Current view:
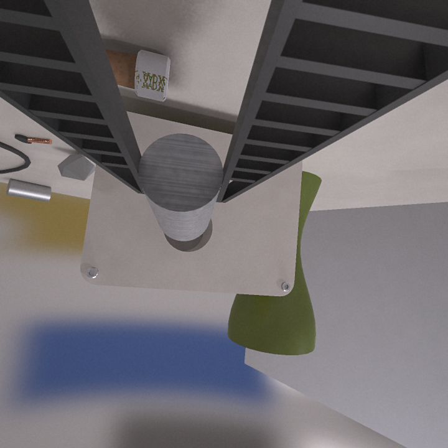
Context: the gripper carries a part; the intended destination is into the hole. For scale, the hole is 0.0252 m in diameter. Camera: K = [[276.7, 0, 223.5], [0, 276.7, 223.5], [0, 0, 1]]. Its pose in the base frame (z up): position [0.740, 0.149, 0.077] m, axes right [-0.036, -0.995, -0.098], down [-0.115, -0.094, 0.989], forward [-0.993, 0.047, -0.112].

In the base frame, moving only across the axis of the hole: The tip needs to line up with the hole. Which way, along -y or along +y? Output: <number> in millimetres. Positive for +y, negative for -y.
-4
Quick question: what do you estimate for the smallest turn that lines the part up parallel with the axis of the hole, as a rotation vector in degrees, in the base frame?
[-2, -7, -9]
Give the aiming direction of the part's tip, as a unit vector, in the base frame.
[-0.98, 0.15, 0.12]
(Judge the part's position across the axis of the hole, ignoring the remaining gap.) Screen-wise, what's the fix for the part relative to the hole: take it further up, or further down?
Take it further down on the screen.
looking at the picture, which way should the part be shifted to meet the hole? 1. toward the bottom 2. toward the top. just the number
1
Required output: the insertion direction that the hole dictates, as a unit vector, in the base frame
[-0.95, 0.31, 0.00]
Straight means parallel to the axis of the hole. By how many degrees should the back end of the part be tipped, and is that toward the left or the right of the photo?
8.6°, toward the right.
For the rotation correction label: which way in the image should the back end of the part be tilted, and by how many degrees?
Right, 8.6°
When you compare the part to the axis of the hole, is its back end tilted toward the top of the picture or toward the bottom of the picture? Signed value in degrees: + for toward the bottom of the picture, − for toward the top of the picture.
-8.1
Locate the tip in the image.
(184, 215)
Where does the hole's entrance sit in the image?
(188, 226)
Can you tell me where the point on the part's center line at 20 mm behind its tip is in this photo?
(183, 202)
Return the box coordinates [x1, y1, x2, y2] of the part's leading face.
[157, 190, 210, 241]
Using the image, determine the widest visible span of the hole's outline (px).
50
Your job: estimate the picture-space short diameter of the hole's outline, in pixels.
49
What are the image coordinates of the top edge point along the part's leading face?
(184, 190)
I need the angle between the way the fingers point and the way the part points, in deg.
0.0
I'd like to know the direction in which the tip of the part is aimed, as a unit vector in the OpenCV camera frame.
[-0.13, 0.22, 0.97]
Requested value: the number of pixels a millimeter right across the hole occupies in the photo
2.0
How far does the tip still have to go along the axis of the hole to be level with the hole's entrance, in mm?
Can't tell exactly when looking along the axis: about 1 to 17 mm. A look from the side would help.
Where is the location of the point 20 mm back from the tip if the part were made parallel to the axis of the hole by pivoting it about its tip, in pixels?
(191, 209)
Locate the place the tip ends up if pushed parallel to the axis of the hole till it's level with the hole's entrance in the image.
(180, 218)
